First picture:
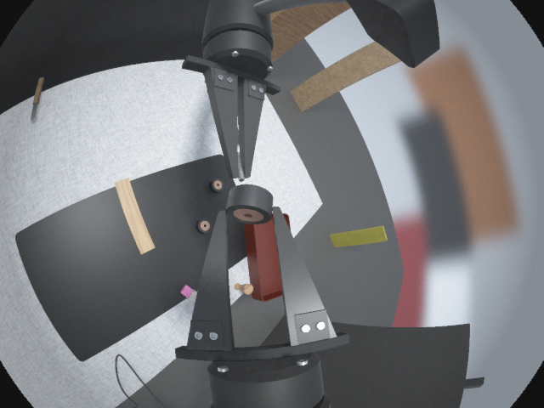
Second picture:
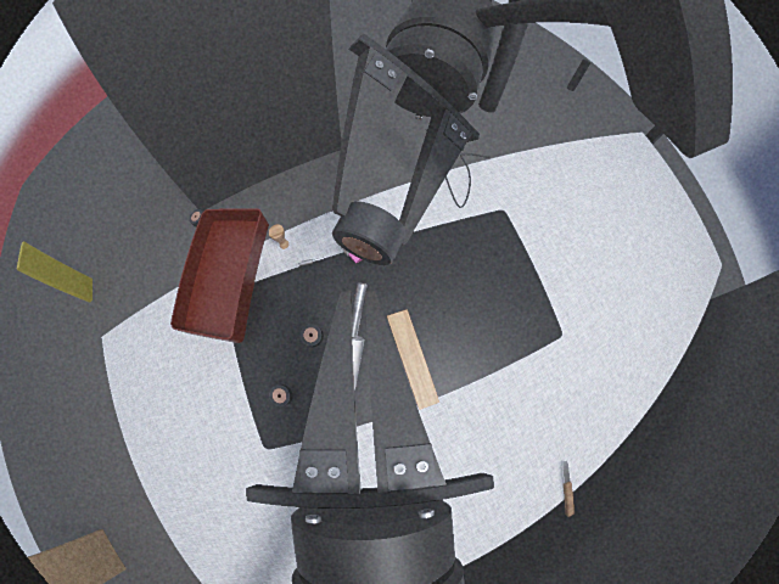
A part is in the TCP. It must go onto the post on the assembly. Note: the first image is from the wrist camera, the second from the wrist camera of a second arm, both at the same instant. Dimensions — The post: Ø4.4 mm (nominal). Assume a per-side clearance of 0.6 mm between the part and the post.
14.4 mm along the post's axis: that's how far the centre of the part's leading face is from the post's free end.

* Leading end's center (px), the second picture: [361, 249]
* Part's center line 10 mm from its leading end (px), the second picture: [371, 230]
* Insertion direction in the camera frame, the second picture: [-0.20, 0.98, 0.06]
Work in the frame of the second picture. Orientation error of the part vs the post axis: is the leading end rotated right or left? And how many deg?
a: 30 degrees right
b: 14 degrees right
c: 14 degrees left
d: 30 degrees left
c
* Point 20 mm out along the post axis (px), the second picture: [371, 238]
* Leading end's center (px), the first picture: [251, 195]
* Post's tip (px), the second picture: [362, 283]
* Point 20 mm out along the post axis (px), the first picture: [246, 203]
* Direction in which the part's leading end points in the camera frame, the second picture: [-0.41, 0.89, -0.21]
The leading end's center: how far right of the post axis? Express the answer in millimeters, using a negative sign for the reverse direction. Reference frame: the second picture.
-3.5
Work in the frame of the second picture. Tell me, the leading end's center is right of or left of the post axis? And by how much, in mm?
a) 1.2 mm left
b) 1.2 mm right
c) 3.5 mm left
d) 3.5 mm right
c
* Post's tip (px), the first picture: [241, 180]
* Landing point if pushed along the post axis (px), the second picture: [354, 282]
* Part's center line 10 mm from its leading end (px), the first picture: [249, 209]
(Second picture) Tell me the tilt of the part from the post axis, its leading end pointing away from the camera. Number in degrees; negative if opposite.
-14
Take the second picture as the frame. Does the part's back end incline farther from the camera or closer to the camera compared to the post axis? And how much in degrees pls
Farther, 14 degrees
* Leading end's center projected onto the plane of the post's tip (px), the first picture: [247, 179]
